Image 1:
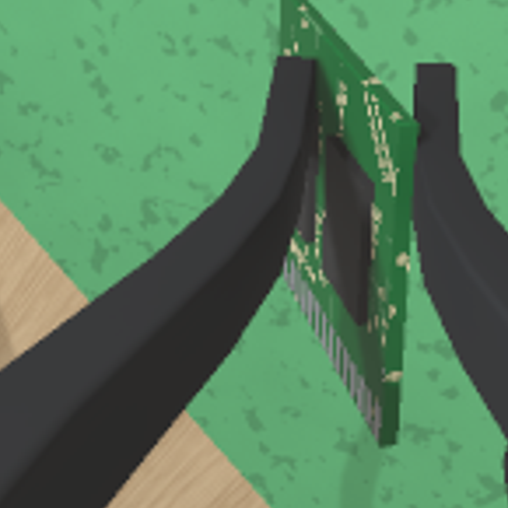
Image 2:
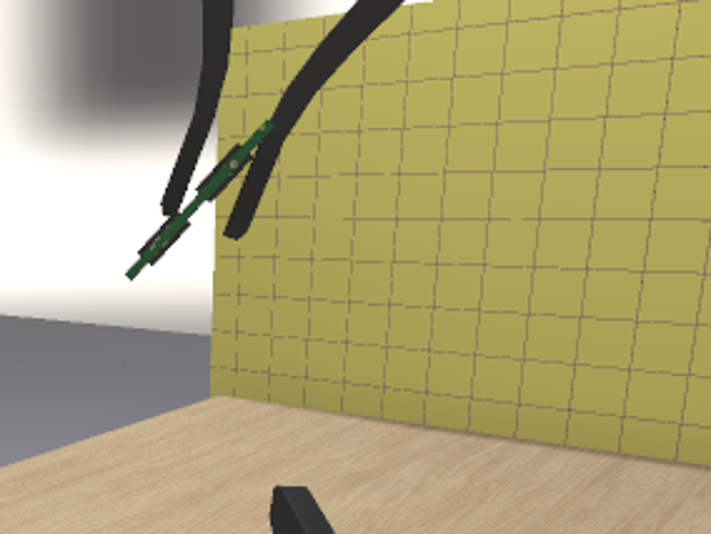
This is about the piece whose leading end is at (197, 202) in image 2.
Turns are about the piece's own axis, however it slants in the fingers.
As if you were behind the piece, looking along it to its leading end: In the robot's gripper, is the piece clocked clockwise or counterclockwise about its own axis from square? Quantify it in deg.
counterclockwise, 23°
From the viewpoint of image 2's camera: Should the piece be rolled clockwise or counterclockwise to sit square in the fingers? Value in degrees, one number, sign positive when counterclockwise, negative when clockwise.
+23
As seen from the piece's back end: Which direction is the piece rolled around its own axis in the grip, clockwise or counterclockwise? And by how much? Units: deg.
counterclockwise, 23°
